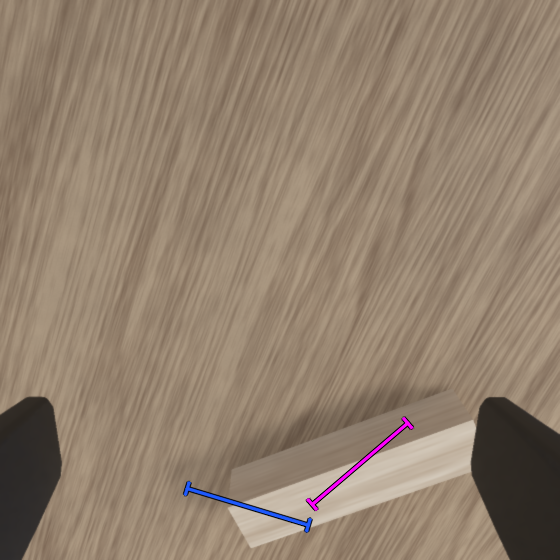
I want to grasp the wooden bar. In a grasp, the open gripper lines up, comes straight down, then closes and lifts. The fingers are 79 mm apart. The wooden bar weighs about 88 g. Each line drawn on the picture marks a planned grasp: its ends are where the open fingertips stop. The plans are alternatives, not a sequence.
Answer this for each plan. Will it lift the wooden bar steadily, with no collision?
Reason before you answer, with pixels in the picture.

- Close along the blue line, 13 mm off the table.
Open fingertips: [187, 488] and [308, 525]
Way in: clear.
The fingers overlap it by 19 mm from their tips.
They meet a corner or a slope.
That's too steep for friction to hold.
Answer: No

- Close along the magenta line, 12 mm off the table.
Open fingertips: [312, 504] and [407, 423]
Way in: a finger hits the wooden bar at [305, 522].
Answer: No
